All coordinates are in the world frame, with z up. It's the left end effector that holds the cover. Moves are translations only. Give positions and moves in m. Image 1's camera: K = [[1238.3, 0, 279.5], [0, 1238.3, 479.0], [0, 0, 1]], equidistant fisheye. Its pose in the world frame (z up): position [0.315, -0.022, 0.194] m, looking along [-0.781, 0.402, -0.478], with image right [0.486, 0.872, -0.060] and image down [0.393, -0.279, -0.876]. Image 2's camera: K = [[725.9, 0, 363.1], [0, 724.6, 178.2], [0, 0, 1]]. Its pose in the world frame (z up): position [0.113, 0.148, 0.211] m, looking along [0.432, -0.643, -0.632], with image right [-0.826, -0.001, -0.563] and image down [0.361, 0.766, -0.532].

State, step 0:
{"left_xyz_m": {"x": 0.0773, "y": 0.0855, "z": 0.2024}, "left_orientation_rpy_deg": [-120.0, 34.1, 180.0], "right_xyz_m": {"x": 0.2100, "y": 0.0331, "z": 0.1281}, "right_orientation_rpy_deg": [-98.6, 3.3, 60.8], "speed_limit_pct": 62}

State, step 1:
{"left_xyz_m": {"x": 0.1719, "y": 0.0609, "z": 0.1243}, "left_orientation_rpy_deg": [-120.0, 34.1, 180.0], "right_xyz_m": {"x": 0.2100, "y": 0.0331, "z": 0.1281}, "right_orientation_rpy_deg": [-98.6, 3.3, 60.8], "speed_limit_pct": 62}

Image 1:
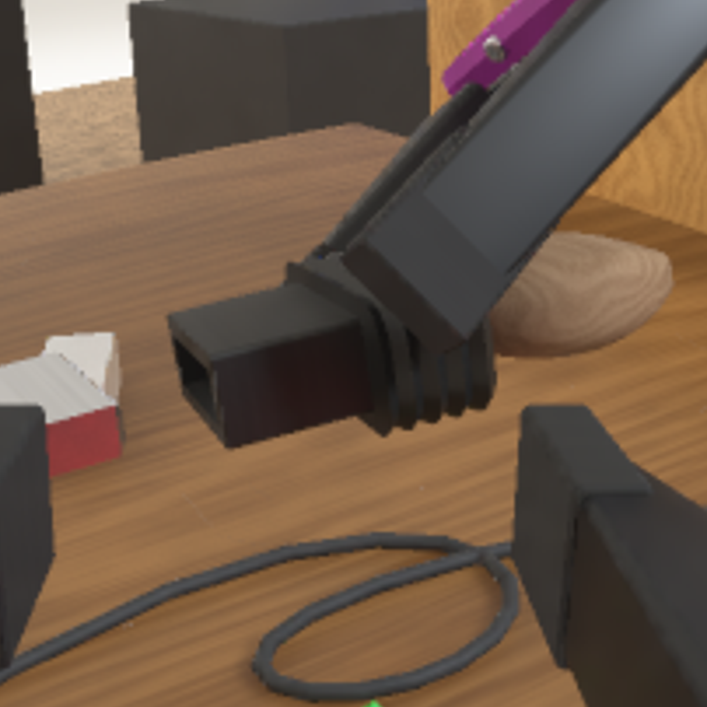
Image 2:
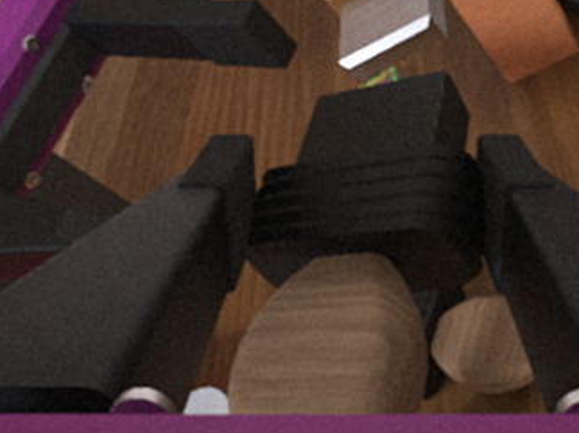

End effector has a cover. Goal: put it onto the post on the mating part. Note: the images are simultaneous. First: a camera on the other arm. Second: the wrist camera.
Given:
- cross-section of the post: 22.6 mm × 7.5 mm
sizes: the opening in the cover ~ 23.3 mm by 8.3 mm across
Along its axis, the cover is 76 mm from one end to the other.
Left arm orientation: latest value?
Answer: [-120.0, 34.1, 180.0]
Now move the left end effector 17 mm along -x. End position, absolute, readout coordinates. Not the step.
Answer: {"x": 0.1549, "y": 0.0609, "z": 0.1243}
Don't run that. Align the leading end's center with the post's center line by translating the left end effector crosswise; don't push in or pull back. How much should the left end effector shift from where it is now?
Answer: {"x": -0.0007, "y": 0.0000, "z": 0.0007}
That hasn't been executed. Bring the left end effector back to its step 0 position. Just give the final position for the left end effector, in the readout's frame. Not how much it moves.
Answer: {"x": 0.0773, "y": 0.0855, "z": 0.2024}
